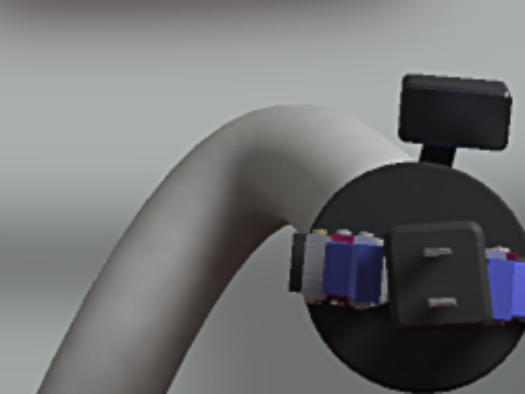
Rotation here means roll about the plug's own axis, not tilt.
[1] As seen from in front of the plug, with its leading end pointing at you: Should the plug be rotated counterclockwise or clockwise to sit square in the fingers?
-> clockwise
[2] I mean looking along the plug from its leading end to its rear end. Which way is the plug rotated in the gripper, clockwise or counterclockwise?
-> counterclockwise
